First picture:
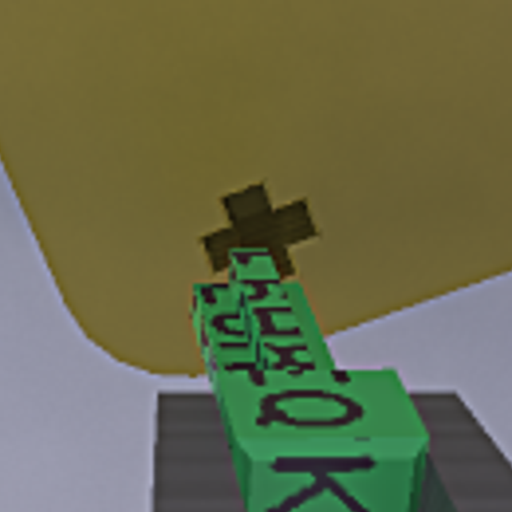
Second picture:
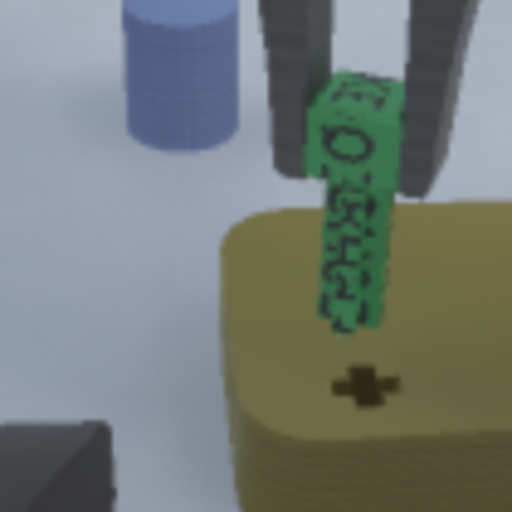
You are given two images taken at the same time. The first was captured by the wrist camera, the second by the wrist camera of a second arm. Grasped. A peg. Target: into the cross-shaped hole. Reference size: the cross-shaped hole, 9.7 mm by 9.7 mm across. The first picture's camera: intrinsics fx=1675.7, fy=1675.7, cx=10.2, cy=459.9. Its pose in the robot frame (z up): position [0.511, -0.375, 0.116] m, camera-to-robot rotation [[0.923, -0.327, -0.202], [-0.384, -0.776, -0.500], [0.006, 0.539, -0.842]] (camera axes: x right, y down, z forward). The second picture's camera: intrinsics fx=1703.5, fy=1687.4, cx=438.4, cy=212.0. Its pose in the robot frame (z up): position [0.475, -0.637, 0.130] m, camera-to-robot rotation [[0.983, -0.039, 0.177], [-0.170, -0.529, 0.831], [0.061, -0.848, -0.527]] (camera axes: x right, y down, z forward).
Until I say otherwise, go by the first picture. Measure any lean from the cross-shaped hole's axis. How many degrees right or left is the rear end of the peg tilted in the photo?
2° right.
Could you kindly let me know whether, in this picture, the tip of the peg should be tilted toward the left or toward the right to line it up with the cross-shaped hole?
The tip should be tilted toward the right.
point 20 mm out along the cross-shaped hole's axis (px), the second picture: x=371, y=271
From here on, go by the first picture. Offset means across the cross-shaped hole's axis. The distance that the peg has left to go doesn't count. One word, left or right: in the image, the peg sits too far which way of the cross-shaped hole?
left
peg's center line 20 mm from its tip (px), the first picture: x=284, y=411
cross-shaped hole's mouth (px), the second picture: x=365, y=384
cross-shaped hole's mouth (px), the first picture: x=259, y=238
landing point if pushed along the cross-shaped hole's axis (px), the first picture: x=229, y=241
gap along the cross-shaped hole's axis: 11.2 mm
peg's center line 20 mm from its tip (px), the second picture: x=359, y=198
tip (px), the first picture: x=244, y=297
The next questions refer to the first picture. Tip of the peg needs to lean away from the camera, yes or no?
No
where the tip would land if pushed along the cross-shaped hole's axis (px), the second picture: x=347, y=382
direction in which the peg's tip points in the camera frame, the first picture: [-0.03, -0.50, 0.86]
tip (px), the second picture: x=350, y=319
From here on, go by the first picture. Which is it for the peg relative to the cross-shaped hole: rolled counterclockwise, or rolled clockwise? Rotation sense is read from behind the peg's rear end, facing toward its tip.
clockwise
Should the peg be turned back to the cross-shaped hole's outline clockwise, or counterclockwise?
counterclockwise
